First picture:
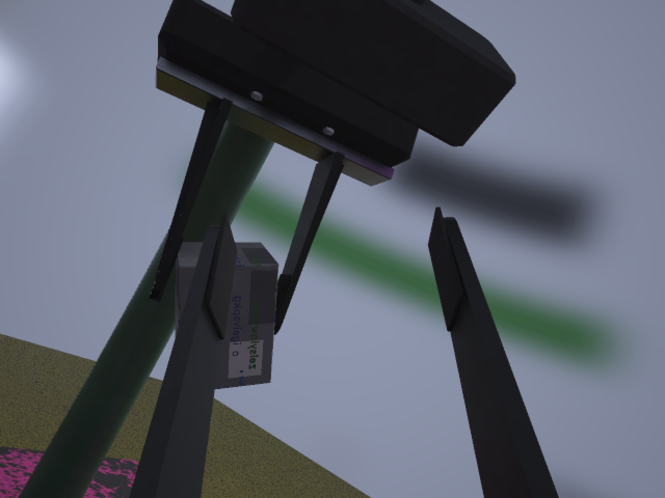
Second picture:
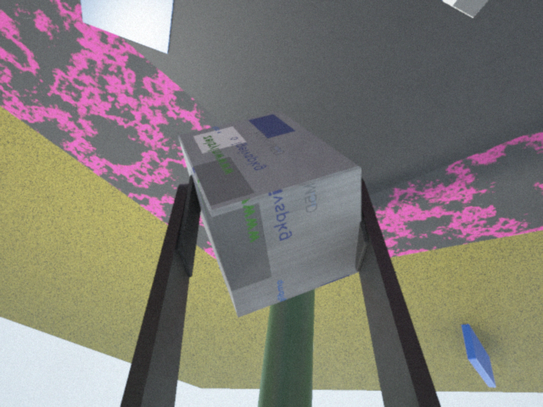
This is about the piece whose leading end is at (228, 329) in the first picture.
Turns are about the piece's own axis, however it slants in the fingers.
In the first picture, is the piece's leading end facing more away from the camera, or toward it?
toward

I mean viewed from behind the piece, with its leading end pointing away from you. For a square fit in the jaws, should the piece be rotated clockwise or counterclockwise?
counterclockwise

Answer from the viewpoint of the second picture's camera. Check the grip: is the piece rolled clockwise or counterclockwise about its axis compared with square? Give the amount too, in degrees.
counterclockwise, 19°
